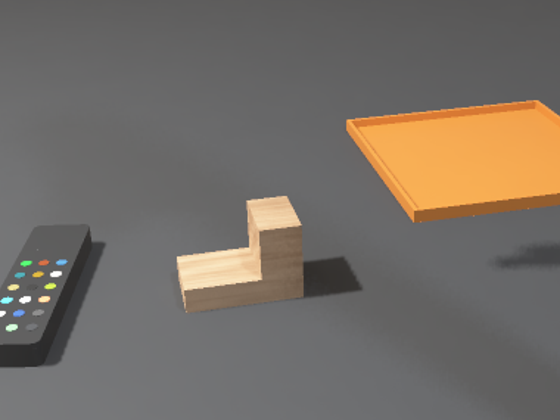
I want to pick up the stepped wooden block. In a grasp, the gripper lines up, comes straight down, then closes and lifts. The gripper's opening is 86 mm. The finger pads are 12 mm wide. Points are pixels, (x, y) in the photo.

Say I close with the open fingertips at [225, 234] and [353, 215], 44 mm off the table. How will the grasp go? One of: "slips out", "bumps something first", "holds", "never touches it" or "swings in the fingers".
holds
